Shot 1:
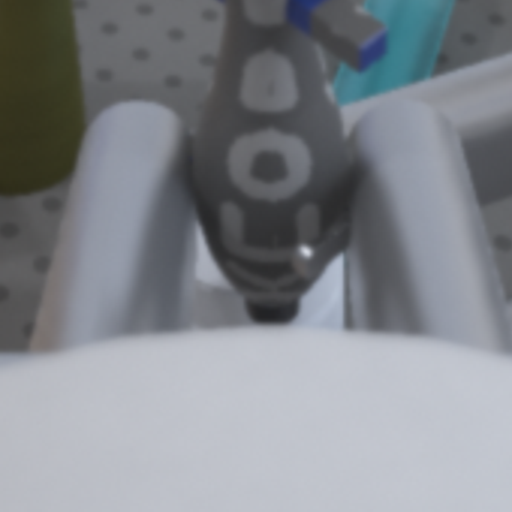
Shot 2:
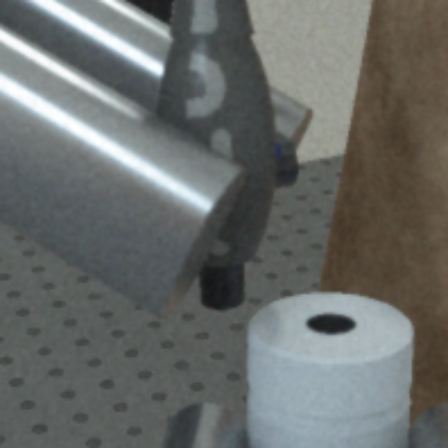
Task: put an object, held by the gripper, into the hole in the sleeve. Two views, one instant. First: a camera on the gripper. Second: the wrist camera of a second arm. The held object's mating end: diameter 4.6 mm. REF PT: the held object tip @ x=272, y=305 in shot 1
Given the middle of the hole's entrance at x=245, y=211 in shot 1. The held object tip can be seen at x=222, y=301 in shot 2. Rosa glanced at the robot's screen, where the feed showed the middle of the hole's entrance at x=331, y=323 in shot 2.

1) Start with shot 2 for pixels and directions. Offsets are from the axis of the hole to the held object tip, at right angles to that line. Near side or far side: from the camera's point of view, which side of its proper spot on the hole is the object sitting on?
Far side
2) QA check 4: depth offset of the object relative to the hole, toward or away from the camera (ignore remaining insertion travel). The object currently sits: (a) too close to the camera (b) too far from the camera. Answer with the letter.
b
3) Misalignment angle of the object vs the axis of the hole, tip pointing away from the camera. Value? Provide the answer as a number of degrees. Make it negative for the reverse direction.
1
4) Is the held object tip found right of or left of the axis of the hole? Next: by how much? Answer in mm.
11.2 mm left
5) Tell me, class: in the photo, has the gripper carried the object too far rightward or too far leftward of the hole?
It has carried it too far leftward.
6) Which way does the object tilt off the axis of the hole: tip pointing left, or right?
Right
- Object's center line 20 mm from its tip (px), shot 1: x=270, y=148
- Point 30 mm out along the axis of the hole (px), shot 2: x=338, y=37
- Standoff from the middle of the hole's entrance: 1.9 mm
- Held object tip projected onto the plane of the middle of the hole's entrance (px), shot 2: x=222, y=317
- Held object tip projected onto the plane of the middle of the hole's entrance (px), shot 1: x=273, y=319
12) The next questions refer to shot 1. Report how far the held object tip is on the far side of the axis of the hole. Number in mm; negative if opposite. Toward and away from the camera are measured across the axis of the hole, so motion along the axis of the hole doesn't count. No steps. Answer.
-11.1
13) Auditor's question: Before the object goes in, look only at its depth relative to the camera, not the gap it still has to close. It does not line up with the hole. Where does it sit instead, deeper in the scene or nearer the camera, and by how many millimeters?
Nearer the camera, 11.1 mm
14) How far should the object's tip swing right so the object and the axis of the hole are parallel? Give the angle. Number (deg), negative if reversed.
1
